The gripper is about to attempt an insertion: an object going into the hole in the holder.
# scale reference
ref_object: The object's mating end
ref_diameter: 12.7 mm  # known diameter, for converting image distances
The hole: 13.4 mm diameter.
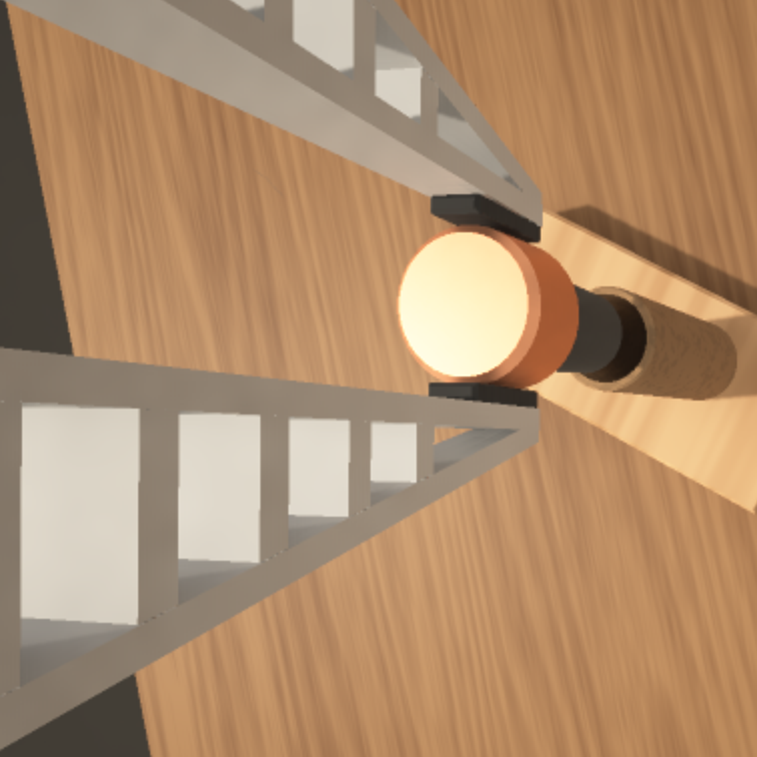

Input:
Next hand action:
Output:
It's lined up and straight, so guide it straight in.
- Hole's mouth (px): x=605, y=338
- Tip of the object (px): x=584, y=332
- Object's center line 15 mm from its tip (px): x=530, y=320
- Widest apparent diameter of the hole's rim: 89 px
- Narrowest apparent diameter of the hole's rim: 81 px
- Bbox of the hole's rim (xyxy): [565, 294, 646, 382]

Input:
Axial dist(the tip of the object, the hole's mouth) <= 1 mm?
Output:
No
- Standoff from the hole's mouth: 6.8 mm
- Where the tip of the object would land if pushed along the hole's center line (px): x=605, y=337
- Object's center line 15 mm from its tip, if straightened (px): x=530, y=319
